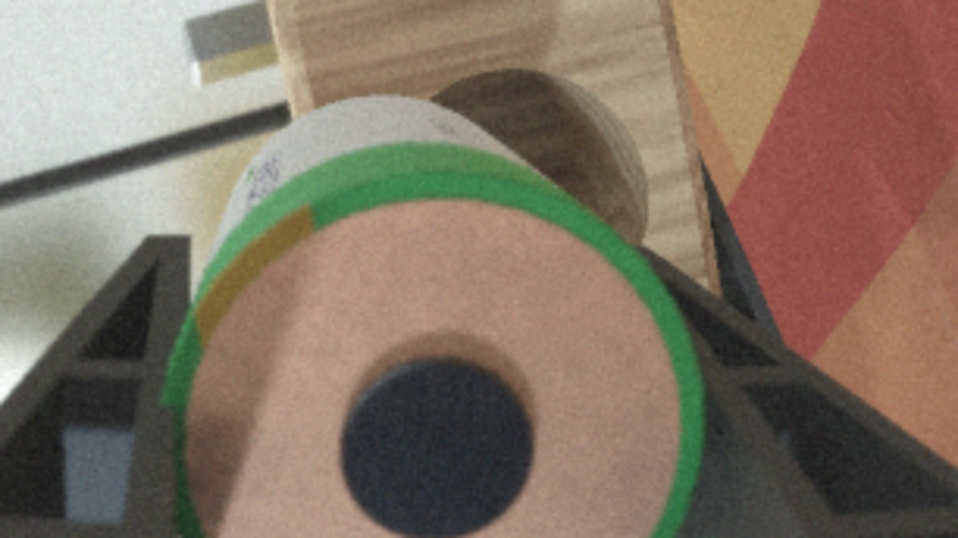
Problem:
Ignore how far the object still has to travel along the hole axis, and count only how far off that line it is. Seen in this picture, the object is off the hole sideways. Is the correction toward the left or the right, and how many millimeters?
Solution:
Toward the right, 18 mm

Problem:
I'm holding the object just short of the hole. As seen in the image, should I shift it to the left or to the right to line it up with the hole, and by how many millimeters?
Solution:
To the right, 18 mm

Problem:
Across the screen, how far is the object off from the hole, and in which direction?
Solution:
18 mm to the left

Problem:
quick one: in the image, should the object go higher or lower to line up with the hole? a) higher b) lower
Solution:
a

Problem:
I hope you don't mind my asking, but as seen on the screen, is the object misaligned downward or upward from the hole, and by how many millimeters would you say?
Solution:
Downward, 1 mm

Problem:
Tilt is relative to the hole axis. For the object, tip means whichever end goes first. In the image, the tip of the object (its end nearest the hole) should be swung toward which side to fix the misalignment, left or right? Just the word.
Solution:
left

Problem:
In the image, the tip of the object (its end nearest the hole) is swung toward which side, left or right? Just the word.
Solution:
right
